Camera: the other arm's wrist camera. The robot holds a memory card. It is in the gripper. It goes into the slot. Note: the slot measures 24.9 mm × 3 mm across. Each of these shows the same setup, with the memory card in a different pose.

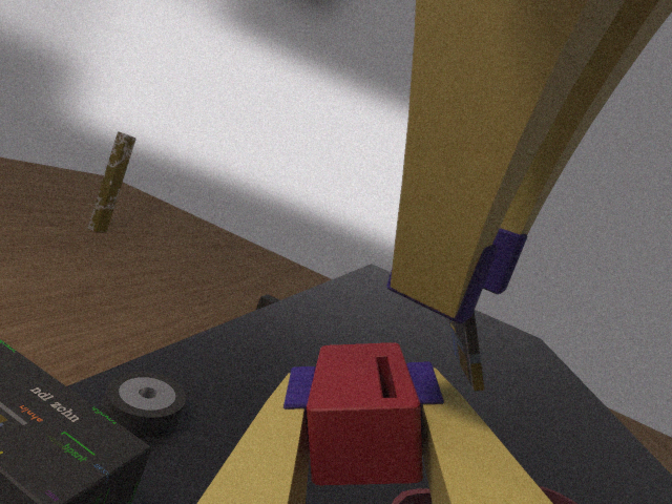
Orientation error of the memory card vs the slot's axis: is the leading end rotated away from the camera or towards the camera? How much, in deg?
2° towards

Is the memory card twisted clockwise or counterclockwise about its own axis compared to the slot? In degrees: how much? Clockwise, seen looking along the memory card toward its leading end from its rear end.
4° clockwise

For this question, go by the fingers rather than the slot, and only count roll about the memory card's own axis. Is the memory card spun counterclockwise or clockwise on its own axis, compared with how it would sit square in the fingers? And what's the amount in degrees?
29° counterclockwise
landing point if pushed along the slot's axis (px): (467, 378)

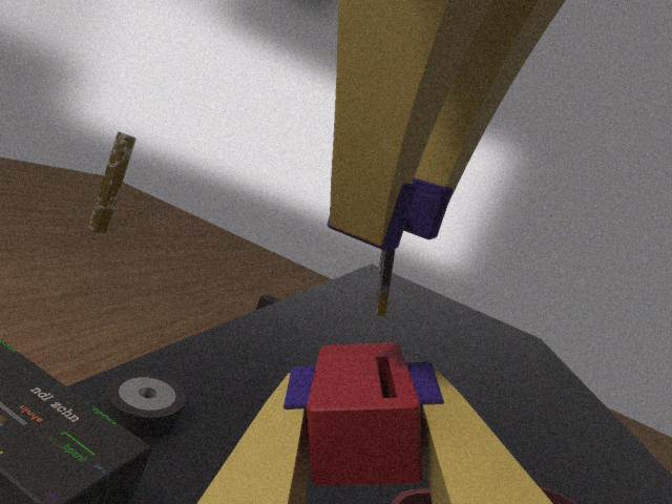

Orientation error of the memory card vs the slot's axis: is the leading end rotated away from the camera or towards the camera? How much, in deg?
1° away

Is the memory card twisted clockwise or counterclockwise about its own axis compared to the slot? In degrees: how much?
2° clockwise

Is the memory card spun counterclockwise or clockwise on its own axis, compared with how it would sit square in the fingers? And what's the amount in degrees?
27° counterclockwise
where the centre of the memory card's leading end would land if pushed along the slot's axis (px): (382, 357)

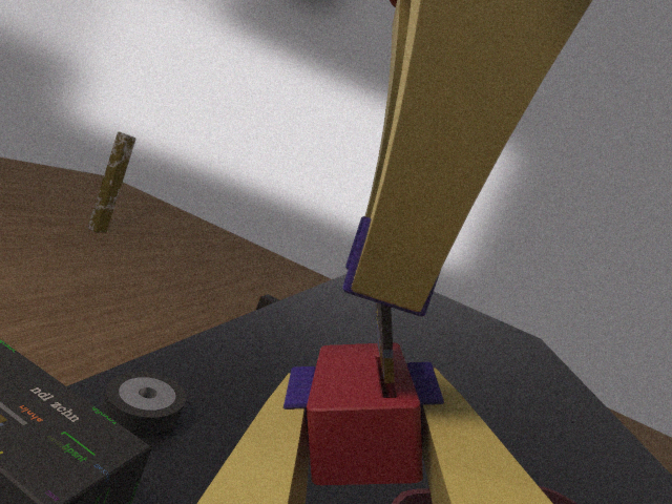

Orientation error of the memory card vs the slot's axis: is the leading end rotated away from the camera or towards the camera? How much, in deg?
0°

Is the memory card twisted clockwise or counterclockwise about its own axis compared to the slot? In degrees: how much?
0°

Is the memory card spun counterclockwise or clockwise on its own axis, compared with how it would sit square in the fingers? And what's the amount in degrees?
0°
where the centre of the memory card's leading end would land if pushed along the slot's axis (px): (385, 373)

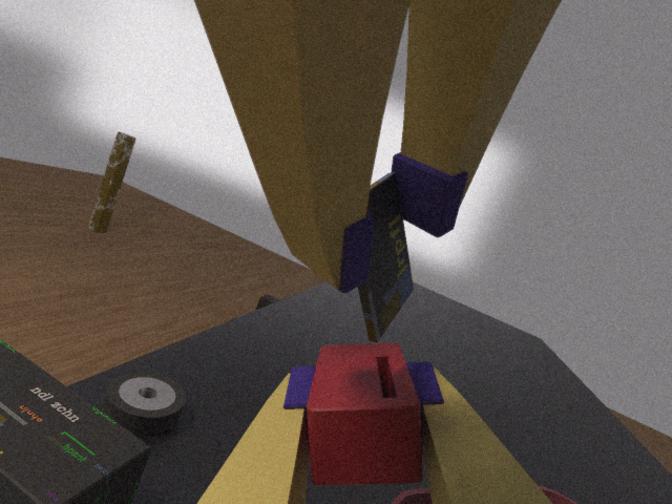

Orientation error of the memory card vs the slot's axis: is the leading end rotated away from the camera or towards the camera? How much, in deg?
16° away

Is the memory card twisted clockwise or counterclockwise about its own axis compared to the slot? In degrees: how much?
29° clockwise

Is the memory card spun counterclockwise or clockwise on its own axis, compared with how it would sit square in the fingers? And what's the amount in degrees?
20° counterclockwise
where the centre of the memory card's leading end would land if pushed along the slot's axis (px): (396, 372)

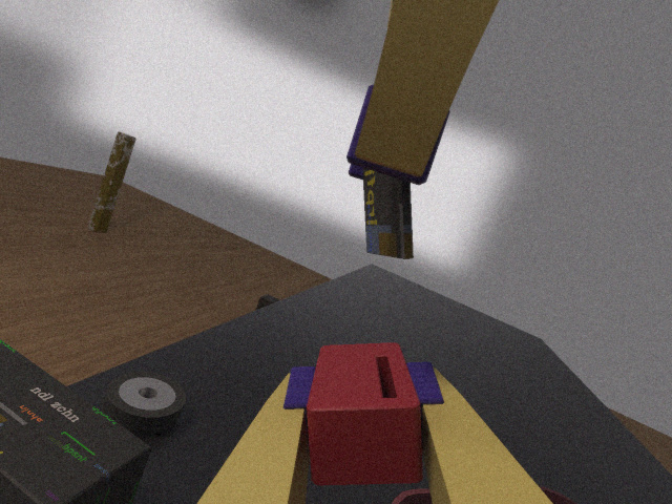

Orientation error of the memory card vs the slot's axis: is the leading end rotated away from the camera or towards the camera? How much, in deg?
1° towards

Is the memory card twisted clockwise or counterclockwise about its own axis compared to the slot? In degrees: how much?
18° counterclockwise

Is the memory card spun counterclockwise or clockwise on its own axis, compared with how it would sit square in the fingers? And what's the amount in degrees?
18° counterclockwise
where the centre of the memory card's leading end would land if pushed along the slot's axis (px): (392, 367)

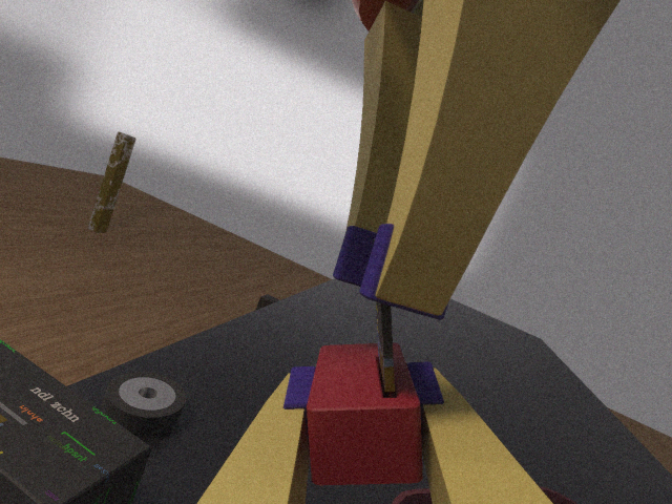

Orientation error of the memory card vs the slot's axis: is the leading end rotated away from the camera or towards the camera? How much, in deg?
0°

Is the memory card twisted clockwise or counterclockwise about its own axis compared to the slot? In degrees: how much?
0°

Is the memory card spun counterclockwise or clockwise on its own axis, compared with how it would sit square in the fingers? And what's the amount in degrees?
13° clockwise
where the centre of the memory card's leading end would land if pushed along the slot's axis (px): (385, 373)

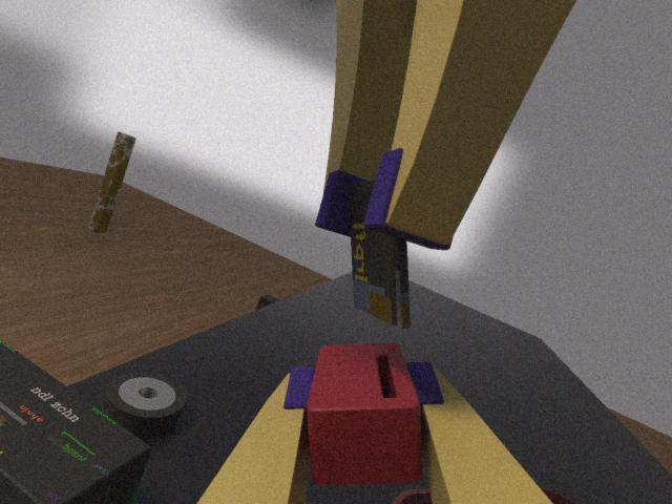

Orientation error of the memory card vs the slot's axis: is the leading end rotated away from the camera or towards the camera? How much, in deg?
1° towards

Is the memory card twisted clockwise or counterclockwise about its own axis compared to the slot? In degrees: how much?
24° counterclockwise

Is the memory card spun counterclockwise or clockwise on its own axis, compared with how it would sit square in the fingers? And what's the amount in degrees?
1° counterclockwise
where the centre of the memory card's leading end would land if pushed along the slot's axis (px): (382, 377)

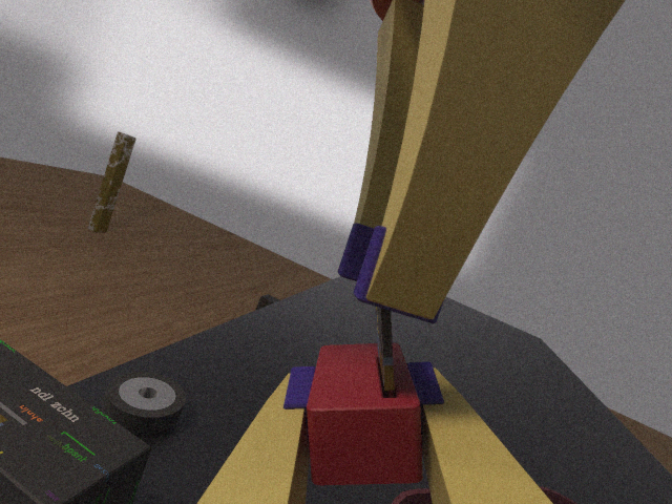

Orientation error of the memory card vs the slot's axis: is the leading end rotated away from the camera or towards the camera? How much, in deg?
0°

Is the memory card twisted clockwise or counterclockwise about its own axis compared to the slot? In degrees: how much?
0°

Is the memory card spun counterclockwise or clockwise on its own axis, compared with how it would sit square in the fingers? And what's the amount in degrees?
8° clockwise
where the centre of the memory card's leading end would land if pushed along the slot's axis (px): (385, 372)
